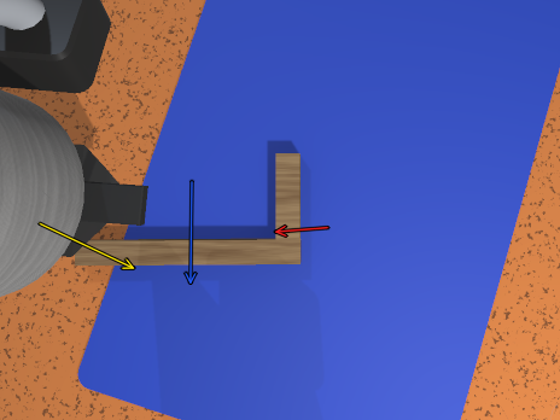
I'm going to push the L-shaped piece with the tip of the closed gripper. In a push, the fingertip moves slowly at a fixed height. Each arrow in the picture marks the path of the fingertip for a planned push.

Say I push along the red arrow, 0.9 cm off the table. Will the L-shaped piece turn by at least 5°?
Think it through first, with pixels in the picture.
The push goes from (327, 227) to (276, 231).
In the picture, it goes mostly left.
The center of mass is at (217, 236).
The push's line passes through the center of mass.
Pushing left, through the center of mass, slides it with almost no turn.
Answer: No.
